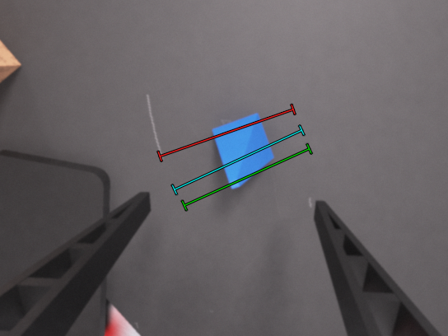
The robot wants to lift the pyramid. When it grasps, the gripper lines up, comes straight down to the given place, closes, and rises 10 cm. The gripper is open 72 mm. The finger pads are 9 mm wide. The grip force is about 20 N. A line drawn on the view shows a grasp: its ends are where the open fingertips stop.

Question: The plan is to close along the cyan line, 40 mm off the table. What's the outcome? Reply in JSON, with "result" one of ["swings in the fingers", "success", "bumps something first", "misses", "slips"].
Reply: {"result": "success"}
